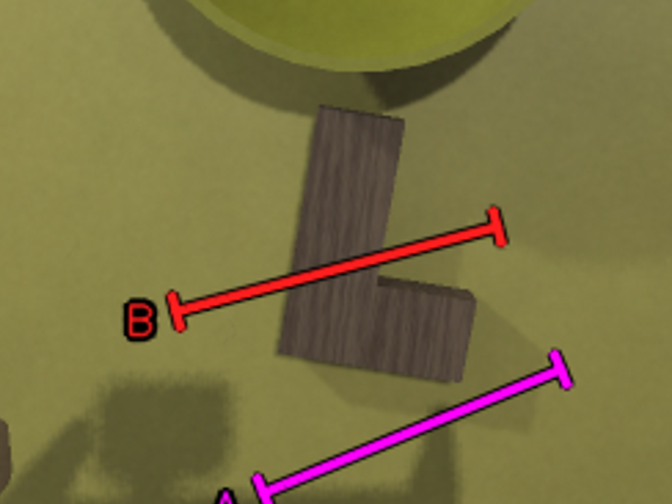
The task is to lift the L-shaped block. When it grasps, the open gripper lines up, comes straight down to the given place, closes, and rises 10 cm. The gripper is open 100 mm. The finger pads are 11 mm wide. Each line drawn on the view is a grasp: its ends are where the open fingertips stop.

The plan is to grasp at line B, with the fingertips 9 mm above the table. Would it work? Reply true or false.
true
